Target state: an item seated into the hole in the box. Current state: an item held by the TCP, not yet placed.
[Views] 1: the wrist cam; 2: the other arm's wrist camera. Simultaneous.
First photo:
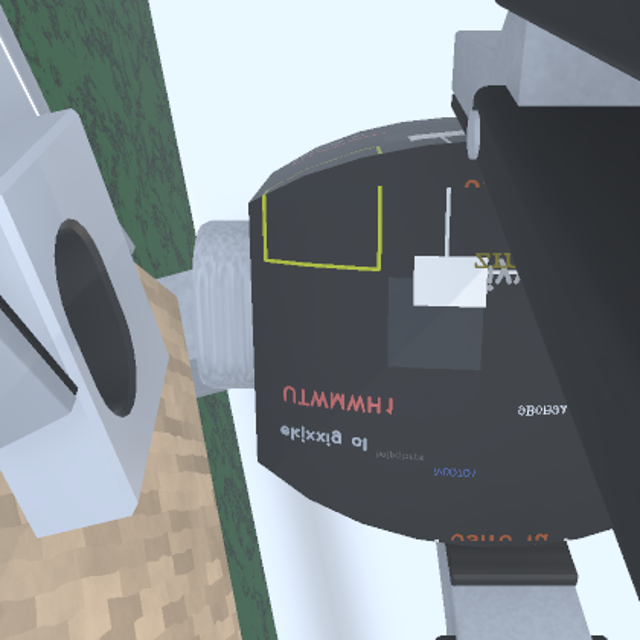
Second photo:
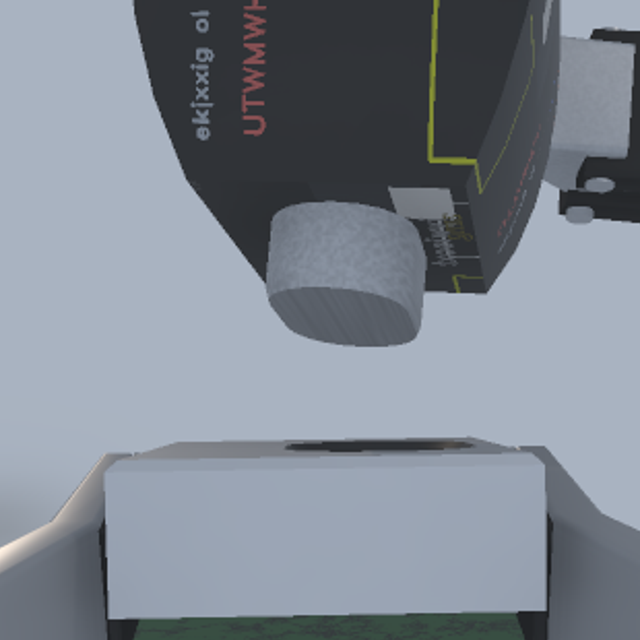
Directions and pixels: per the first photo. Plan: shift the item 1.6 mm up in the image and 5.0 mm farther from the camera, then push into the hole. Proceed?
Not yet. That move goes the wrong way. Tilt the item's tail end 13° up in the image, pivoting on its tip. Roll it 11° counterclockwise, as seen from its tail end. Move the item 1.6 mm up in the image and 5.0 mm closer to the camera. Then slide it straight in.

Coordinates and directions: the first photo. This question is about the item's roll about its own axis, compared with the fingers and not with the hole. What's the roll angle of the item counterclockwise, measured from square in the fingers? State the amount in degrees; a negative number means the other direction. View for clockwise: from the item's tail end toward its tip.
-11

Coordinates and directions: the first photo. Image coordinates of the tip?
(205, 304)

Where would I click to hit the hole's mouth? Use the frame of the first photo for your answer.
(99, 319)

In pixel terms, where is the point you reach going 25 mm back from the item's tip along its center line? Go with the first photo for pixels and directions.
(357, 304)

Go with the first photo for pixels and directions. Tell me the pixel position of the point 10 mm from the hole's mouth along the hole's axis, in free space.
(162, 304)

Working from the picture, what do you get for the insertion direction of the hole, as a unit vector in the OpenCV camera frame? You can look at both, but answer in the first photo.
[-0.97, 0.23, -0.01]

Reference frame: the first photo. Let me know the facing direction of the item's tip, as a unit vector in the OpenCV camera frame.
[-1.00, 0.00, 0.00]

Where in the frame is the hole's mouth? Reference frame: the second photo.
(378, 445)

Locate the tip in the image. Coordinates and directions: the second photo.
(344, 319)

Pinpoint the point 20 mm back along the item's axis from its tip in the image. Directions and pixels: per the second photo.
(359, 165)

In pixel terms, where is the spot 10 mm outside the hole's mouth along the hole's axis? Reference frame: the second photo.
(377, 363)

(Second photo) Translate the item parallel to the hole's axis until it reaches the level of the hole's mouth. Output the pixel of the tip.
(346, 444)

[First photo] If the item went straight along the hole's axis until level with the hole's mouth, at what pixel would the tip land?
(112, 326)

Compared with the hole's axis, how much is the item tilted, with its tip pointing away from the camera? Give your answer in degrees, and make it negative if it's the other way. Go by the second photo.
-12

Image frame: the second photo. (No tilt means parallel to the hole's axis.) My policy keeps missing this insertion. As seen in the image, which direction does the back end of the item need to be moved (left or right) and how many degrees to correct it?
Left, 6 degrees
